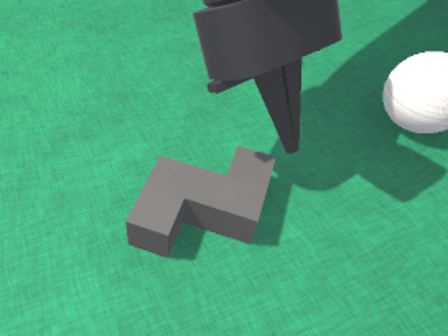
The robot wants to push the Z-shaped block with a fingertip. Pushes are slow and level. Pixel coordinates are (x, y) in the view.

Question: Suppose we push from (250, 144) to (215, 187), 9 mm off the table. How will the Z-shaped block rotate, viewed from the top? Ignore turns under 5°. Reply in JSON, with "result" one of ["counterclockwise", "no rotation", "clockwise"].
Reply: {"result": "no rotation"}

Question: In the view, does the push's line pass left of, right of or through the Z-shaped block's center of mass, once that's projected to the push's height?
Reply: Through it

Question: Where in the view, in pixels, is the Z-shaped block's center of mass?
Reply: (204, 199)
